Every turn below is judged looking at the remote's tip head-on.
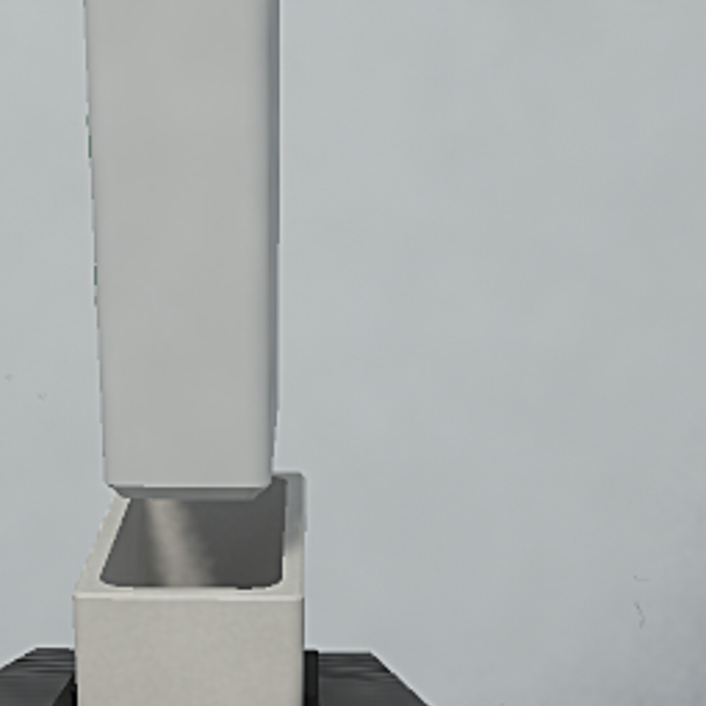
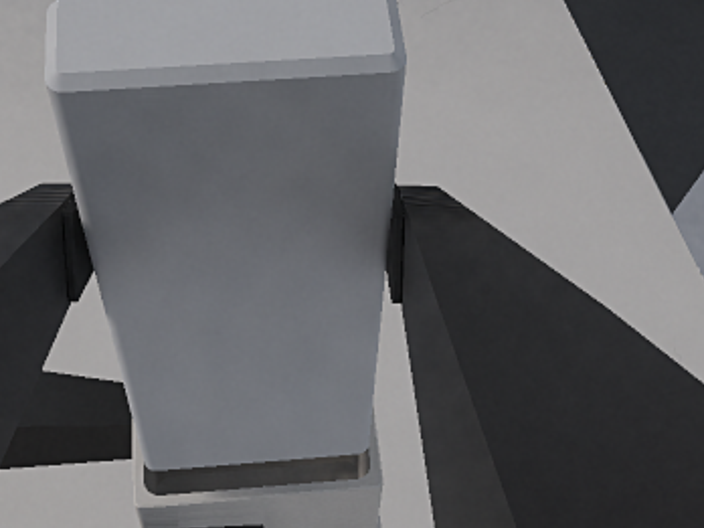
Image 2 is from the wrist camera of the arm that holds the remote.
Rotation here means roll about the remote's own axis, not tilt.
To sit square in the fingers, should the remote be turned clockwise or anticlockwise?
anticlockwise
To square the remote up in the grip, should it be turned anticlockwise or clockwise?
anticlockwise
